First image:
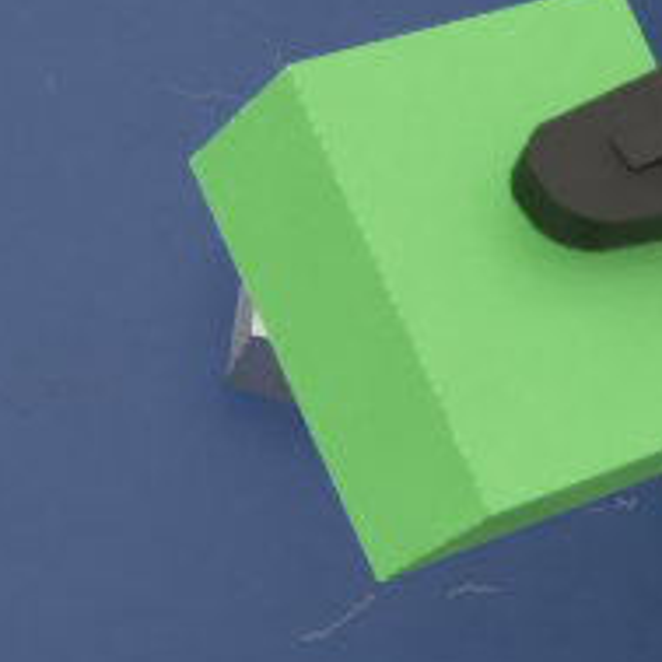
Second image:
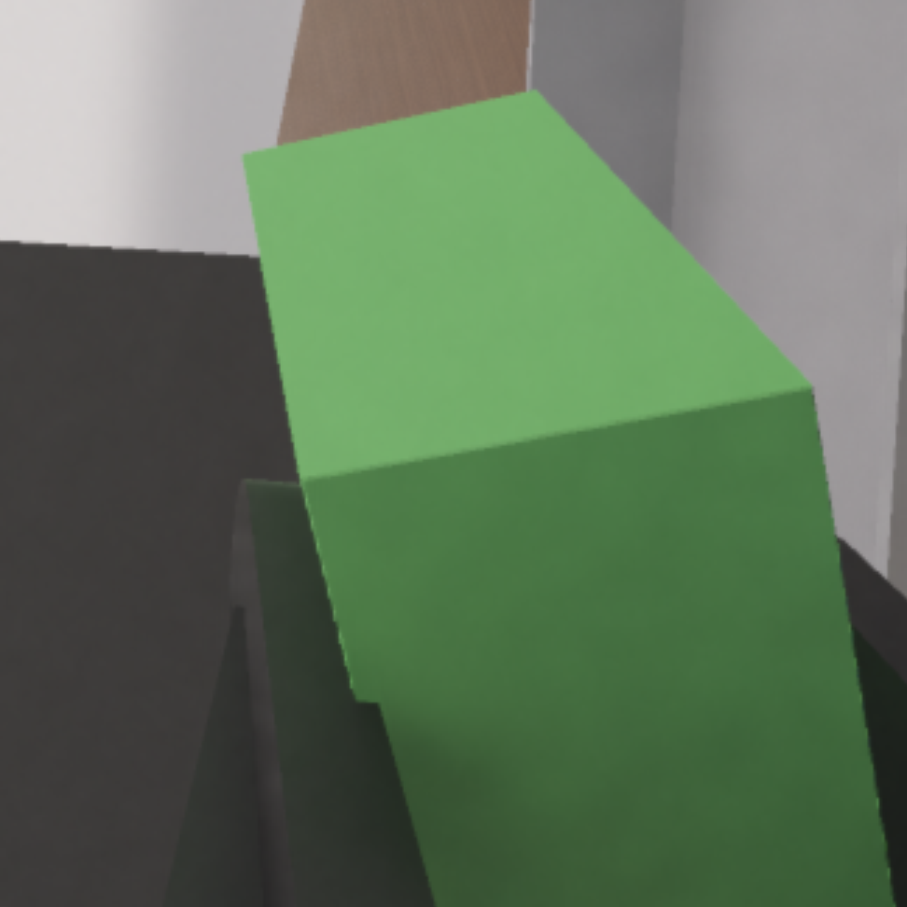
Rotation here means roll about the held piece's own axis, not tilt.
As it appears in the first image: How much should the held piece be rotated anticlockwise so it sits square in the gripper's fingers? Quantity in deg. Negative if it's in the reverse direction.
17.6
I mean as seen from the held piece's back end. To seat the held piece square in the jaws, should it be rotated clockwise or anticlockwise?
Clockwise
